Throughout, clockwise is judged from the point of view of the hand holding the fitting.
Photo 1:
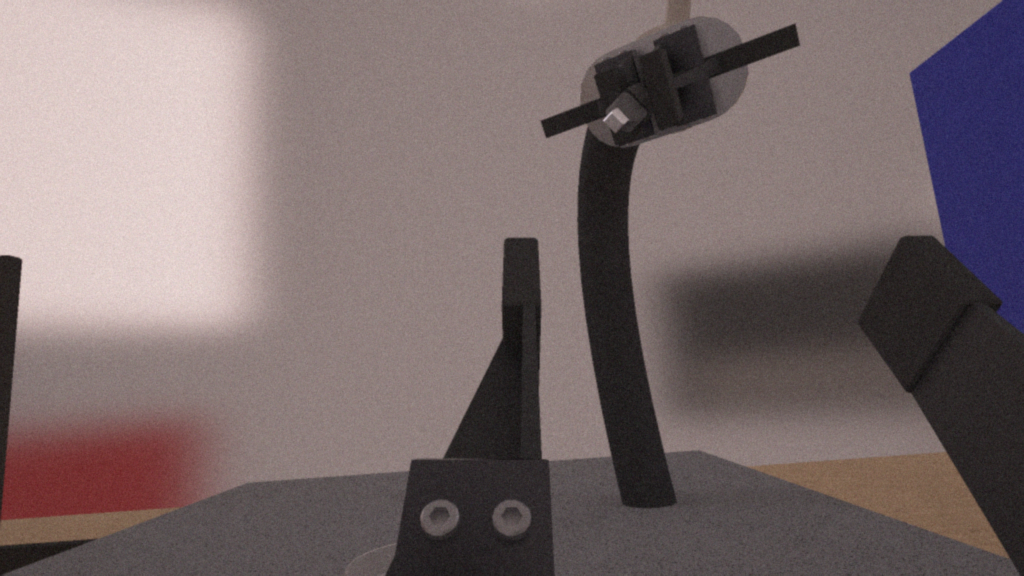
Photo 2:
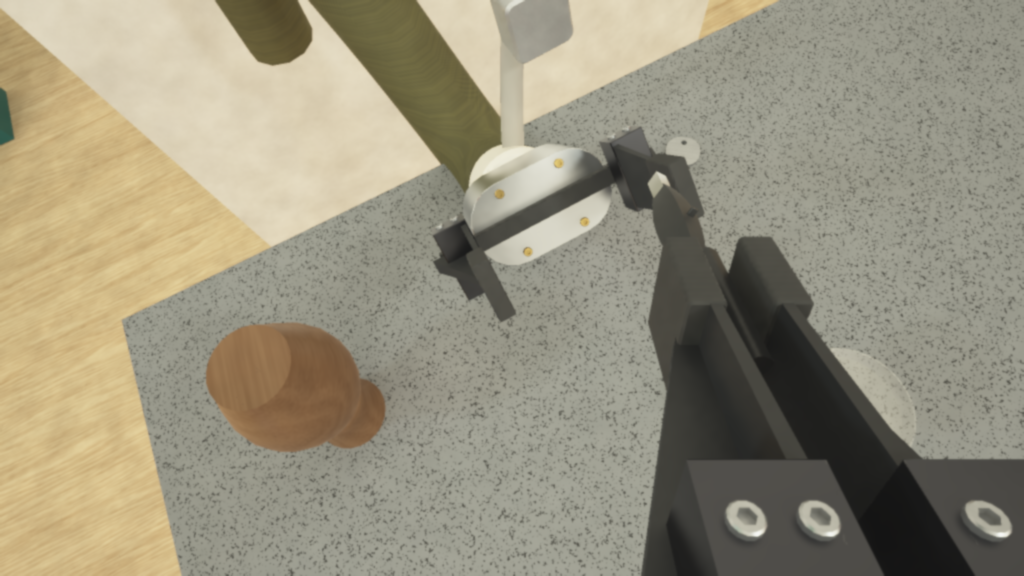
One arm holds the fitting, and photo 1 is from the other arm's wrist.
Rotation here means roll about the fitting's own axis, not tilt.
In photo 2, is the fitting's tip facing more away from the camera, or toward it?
away

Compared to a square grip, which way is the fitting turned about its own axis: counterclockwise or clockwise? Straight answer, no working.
clockwise
